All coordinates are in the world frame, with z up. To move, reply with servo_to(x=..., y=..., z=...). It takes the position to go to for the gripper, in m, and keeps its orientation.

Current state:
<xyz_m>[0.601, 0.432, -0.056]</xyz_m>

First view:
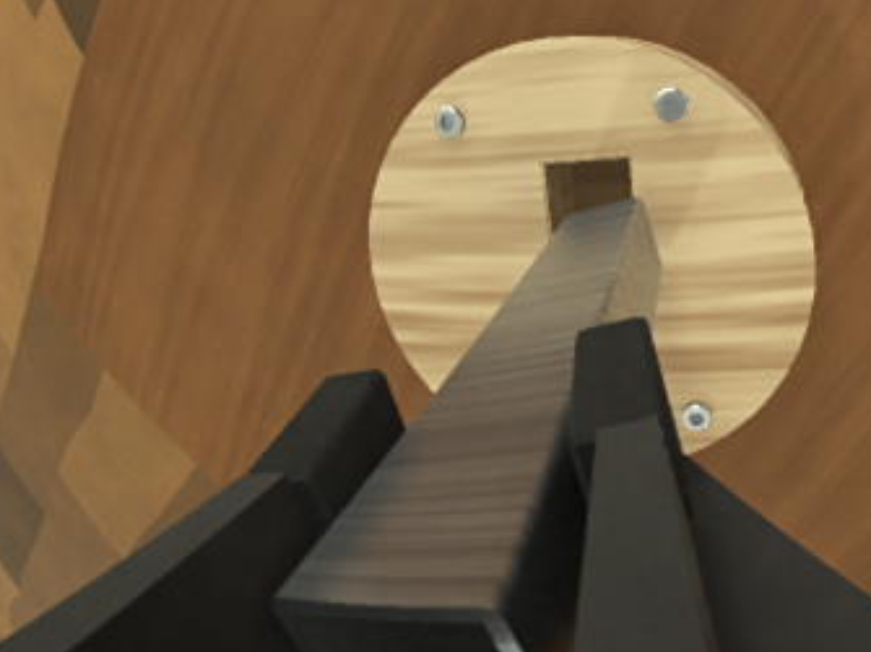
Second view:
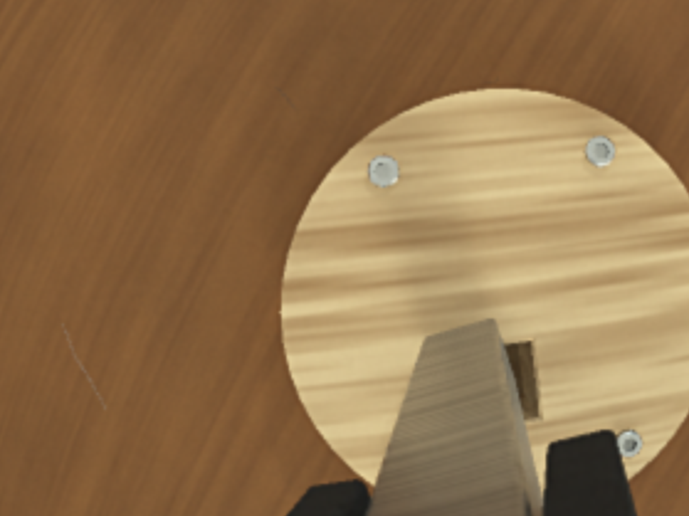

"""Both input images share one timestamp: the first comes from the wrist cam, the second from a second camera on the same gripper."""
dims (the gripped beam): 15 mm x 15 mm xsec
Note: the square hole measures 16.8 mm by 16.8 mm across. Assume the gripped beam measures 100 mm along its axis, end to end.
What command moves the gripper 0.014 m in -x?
servo_to(x=0.587, y=0.432, z=-0.056)
